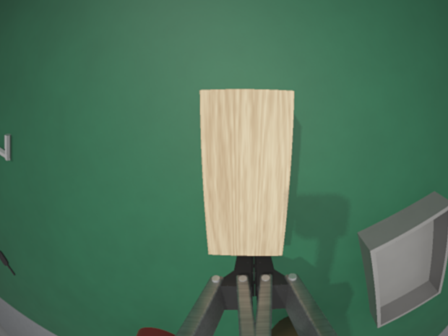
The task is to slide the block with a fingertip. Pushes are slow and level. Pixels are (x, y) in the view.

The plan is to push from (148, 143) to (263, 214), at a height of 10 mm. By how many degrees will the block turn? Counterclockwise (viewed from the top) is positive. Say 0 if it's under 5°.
34
